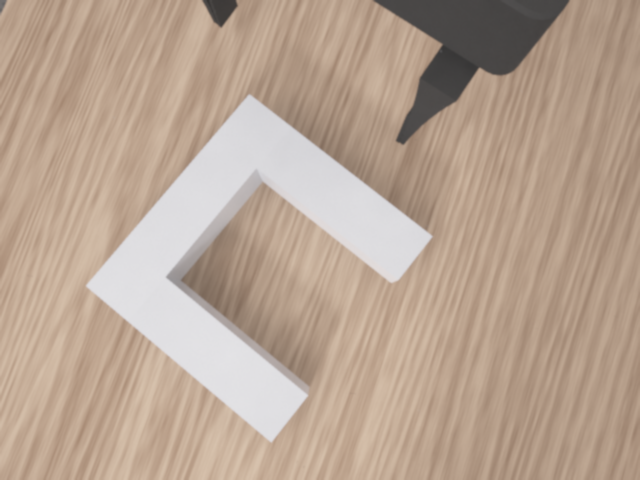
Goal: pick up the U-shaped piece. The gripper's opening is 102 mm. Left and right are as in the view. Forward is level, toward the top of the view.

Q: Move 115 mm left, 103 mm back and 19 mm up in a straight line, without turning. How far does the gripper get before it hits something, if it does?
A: About 30 mm
